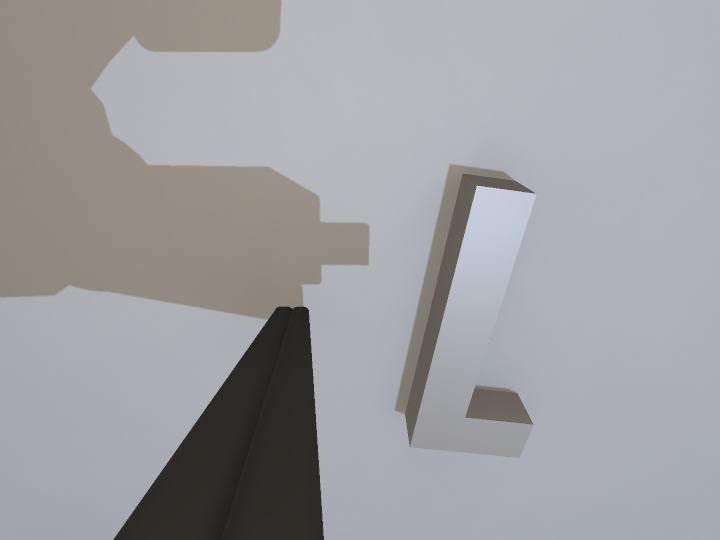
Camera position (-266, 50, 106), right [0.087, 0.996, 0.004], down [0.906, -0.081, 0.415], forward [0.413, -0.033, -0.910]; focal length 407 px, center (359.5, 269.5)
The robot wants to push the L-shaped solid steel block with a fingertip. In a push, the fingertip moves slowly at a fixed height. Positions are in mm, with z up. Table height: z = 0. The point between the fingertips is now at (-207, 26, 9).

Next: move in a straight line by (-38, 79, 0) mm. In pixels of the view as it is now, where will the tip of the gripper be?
(599, 162)

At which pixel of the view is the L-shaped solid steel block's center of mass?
(464, 347)

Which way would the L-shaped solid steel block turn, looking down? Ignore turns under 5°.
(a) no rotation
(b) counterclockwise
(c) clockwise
c
